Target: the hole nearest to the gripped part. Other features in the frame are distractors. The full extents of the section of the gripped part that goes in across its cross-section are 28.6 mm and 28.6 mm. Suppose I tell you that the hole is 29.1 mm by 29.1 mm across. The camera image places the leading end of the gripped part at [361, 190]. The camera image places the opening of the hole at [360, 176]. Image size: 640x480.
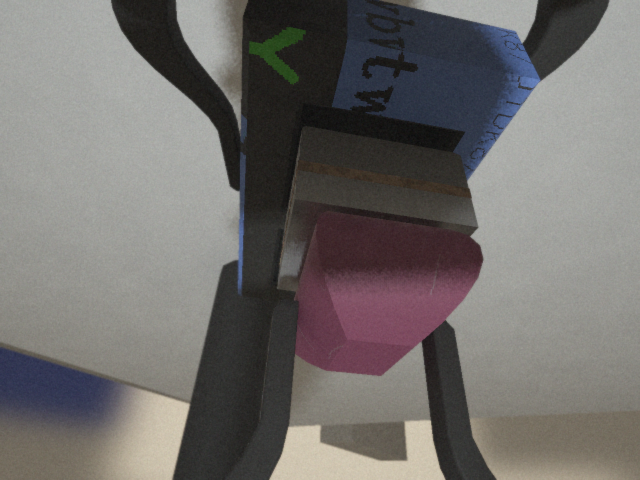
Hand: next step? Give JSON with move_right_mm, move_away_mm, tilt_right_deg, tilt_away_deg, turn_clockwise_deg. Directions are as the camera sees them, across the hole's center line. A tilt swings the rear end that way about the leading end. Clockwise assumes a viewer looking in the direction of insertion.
{"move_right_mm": 0.0, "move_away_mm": 0.0, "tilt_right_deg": 0, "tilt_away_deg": 0, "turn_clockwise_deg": 0}
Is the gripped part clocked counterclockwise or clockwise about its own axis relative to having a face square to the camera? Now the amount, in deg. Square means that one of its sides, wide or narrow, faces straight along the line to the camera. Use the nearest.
clockwise, 17°
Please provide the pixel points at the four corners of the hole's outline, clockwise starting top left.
[303, 106], [457, 135], [402, 227], [285, 209]
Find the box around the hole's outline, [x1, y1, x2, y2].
[285, 106, 457, 227]
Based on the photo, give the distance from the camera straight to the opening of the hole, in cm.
8.2 cm
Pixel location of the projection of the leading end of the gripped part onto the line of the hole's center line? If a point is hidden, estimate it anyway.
[361, 190]
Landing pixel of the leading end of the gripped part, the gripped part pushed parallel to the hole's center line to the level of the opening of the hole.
[360, 176]
